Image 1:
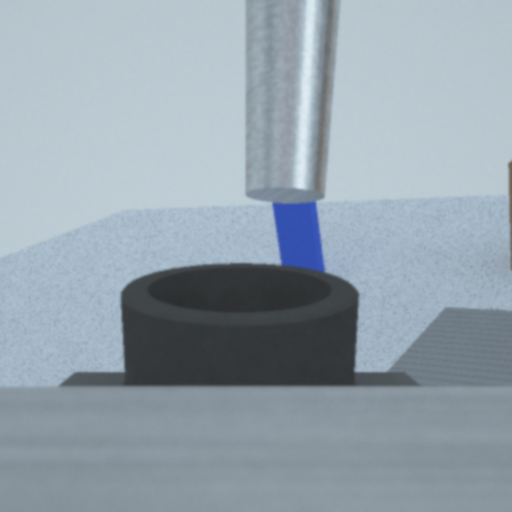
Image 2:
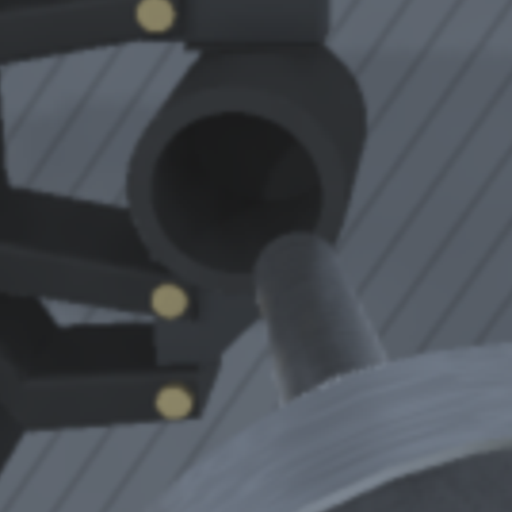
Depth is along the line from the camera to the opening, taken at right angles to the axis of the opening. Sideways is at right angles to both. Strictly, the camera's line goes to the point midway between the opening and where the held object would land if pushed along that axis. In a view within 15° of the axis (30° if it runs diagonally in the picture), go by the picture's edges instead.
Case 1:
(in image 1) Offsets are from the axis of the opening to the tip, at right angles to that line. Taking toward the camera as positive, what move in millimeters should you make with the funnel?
8.7 mm
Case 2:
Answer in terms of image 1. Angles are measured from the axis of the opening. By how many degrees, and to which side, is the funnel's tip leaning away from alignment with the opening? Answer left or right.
2 degrees, left
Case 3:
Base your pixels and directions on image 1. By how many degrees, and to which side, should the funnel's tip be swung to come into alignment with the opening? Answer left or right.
2 degrees, right
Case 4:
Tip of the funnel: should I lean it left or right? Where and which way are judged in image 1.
Right.
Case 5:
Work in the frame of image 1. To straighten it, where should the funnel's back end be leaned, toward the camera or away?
It should be leaned toward the camera.
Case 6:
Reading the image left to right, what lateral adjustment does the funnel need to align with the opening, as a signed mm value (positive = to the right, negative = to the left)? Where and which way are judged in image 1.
-5.2 mm
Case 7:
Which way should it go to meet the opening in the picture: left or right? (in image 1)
Left
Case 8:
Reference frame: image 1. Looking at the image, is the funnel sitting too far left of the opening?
No
